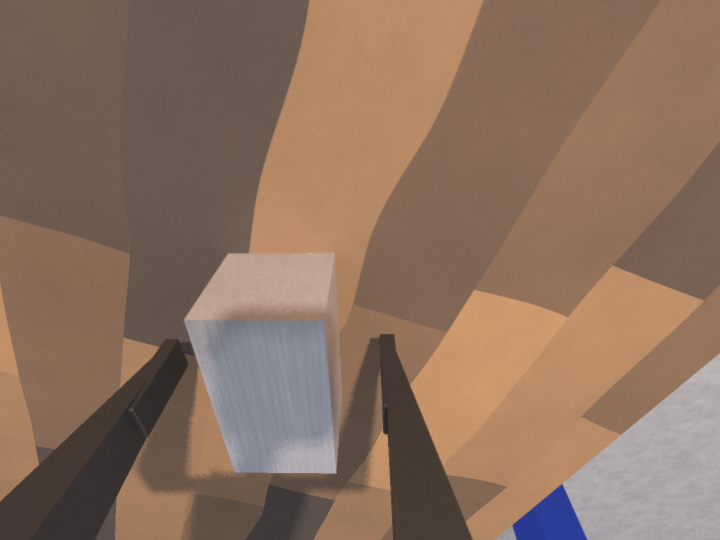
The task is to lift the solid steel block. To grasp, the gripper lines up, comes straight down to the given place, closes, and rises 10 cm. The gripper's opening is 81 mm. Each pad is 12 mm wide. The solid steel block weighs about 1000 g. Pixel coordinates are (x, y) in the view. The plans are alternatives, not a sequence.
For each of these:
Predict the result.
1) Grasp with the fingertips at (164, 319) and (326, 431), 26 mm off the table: A finger hits the solid steel block on the way in.
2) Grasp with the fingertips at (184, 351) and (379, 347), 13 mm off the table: It's held firmly, and lifts cleanly.
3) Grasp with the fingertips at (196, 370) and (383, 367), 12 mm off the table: It's held firmly, and lifts cleanly.
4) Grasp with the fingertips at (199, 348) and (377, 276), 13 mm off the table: It swings in the fingers, since they grip too far from its center of mass.
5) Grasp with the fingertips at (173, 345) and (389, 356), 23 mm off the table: It's held firmly, and lifts cleanly.
